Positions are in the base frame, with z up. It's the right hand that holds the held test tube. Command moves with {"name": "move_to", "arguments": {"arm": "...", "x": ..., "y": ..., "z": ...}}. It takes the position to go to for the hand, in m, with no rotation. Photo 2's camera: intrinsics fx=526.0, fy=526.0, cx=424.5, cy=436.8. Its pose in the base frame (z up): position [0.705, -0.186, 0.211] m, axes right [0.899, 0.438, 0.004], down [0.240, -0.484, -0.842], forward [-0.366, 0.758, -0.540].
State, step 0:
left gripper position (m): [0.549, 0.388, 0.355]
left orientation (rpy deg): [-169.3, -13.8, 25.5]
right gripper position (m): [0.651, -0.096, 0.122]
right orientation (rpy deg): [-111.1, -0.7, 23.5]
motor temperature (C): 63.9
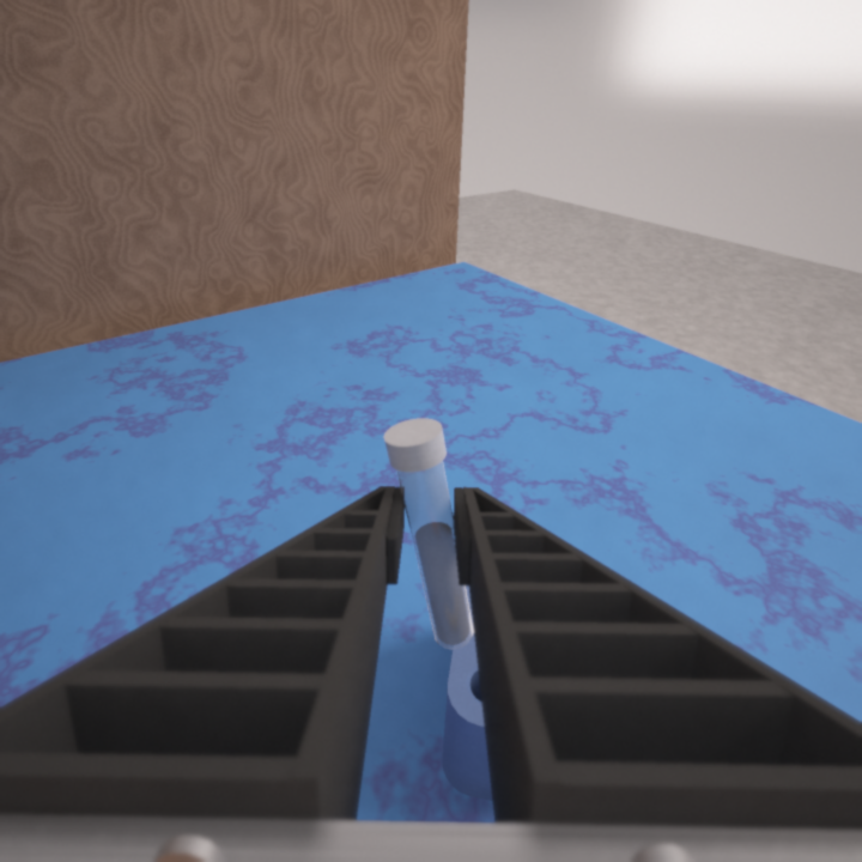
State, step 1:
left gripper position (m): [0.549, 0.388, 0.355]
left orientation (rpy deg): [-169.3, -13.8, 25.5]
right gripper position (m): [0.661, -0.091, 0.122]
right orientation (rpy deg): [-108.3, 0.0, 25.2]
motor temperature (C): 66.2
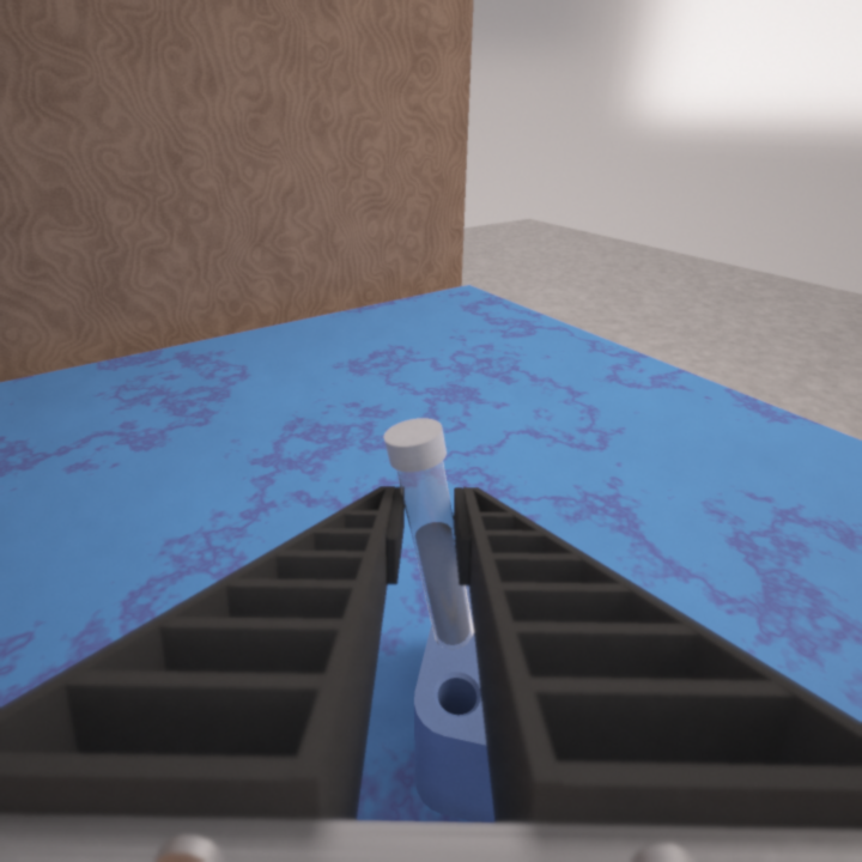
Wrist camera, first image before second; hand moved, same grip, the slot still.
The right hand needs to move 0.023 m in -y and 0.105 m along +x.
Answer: {"name": "move_to", "arguments": {"arm": "right", "x": 0.766, "y": -0.114, "z": 0.122}}

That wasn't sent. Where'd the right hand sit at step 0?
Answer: [0.651, -0.096, 0.122]
